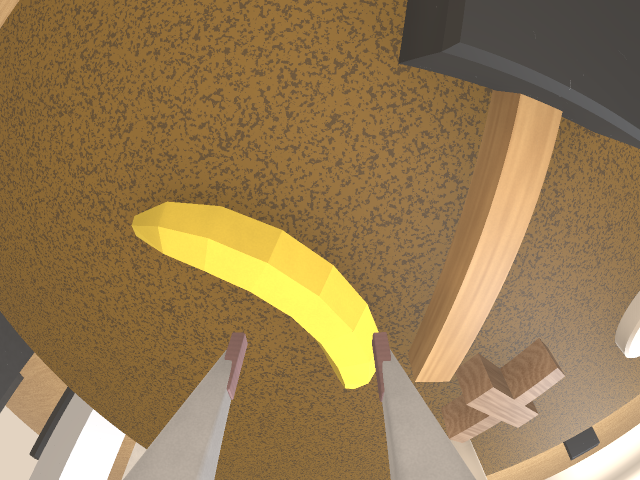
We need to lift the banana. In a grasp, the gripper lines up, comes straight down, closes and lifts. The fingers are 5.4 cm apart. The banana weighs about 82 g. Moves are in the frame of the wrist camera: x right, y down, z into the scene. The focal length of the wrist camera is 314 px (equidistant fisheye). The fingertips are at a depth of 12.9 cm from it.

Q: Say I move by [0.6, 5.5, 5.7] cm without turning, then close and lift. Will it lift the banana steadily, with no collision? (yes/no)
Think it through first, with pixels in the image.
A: Open fingertips: [280, 391] and [364, 390]
Their height above the table: 0.7 cm
Way in: clear.
Between the pads: nothing. They close 0.4 cm to the side of it.
Answer: no

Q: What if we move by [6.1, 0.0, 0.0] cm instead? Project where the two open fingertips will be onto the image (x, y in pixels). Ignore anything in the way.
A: [387, 338] and [497, 328]

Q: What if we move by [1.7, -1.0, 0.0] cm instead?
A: [284, 317] and [411, 314]

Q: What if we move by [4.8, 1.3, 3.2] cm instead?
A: [350, 344] and [446, 338]

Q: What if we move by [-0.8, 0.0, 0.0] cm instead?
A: [228, 337] and [352, 338]

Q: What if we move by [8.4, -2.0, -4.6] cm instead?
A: [493, 315] and [605, 298]

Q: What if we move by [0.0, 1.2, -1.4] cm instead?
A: [240, 376] and [376, 377]

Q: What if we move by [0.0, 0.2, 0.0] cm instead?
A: [246, 341] and [372, 341]
